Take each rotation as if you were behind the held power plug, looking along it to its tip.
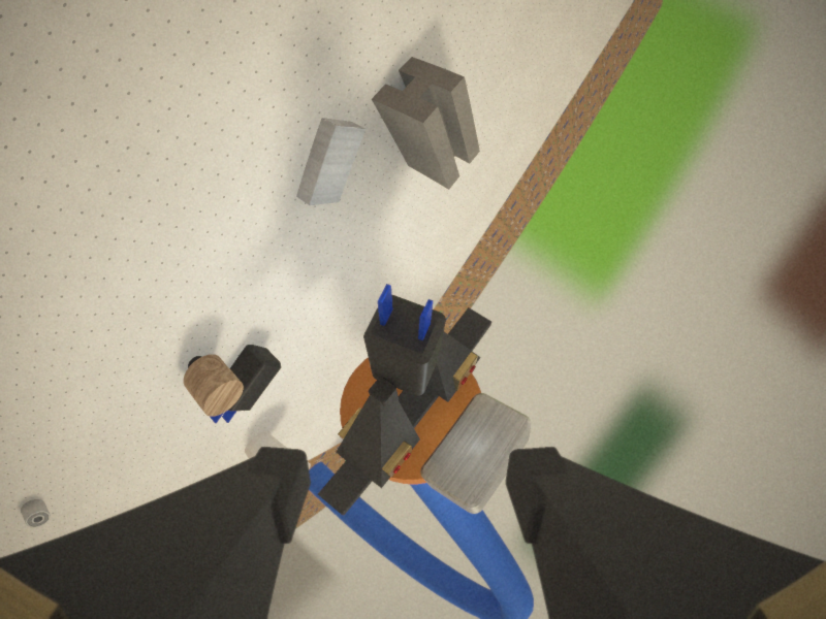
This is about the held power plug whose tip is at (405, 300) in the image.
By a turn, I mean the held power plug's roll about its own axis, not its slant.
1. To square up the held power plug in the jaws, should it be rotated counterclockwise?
Yes
